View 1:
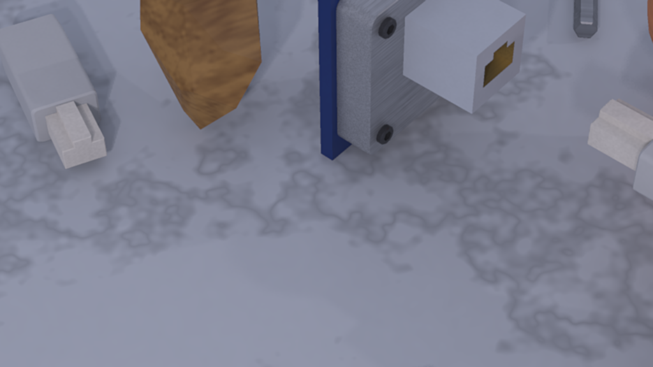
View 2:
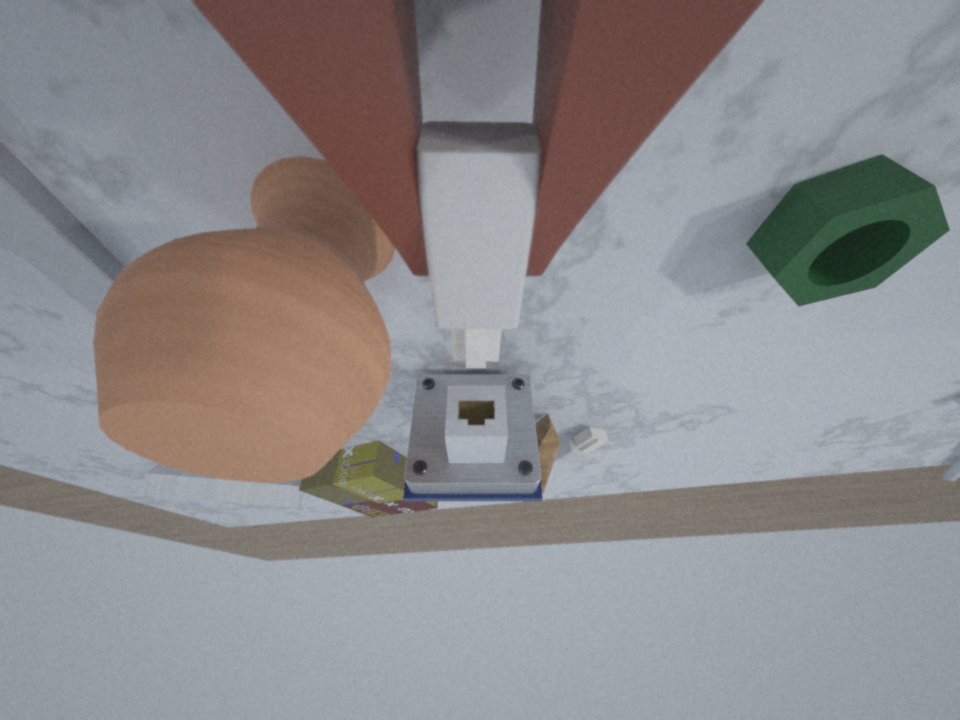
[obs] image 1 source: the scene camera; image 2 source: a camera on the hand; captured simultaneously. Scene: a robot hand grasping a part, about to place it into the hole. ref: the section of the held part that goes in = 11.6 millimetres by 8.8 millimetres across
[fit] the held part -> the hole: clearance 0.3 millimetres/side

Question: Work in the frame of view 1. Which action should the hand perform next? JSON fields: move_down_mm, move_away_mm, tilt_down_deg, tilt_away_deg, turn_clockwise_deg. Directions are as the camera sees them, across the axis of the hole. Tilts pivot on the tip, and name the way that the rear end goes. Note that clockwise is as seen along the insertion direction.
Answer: {"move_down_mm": 0.0, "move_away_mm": 0.0, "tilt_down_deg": -1, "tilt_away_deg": 0, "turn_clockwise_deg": 0}
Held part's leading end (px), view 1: (602, 120)
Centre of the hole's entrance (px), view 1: (498, 64)
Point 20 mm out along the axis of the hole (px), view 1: (565, 100)
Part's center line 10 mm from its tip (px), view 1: (637, 140)
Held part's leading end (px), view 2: (476, 351)
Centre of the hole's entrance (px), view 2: (476, 409)
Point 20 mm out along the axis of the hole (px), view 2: (476, 374)
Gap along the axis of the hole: 30 mm
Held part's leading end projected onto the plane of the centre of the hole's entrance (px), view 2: (476, 409)
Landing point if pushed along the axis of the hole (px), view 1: (498, 64)
